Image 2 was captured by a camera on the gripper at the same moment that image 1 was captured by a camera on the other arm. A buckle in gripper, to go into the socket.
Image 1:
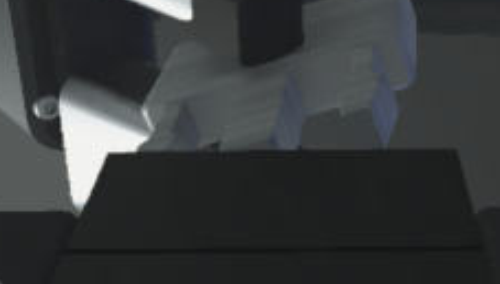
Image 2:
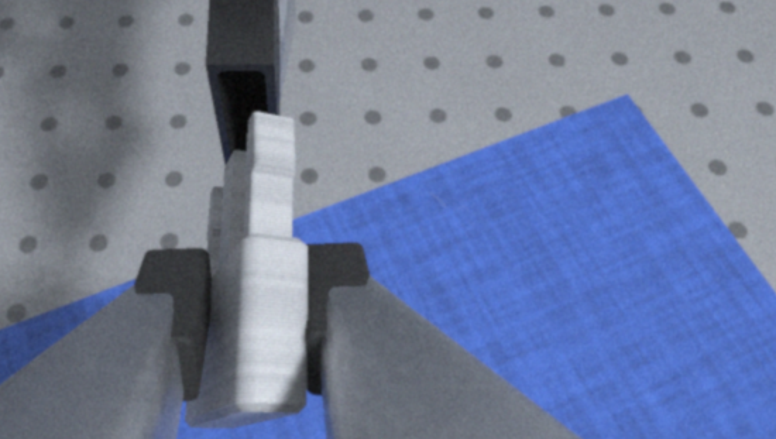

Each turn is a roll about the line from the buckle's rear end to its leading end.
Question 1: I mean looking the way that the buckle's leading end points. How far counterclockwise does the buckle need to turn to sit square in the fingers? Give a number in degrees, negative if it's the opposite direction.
+19
